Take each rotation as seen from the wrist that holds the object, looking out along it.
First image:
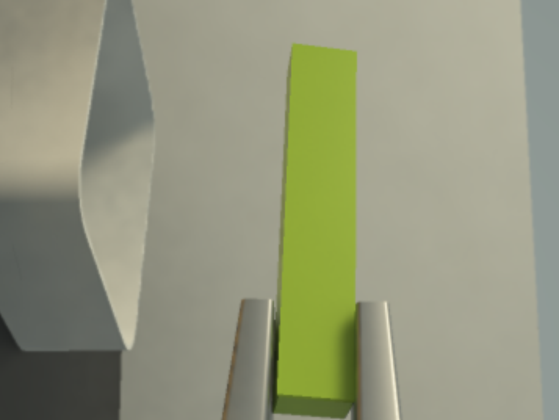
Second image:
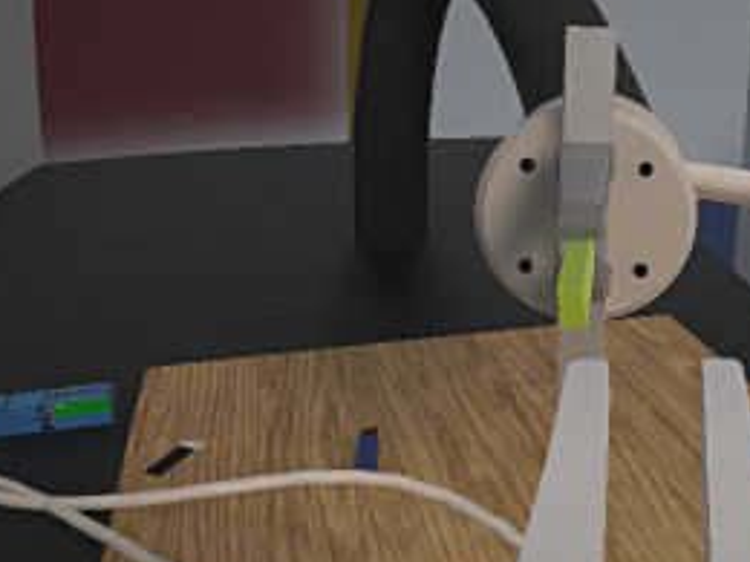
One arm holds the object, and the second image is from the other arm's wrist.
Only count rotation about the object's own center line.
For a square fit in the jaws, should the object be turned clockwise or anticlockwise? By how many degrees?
anticlockwise, 8°

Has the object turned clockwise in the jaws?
yes

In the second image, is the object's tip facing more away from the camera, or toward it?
toward
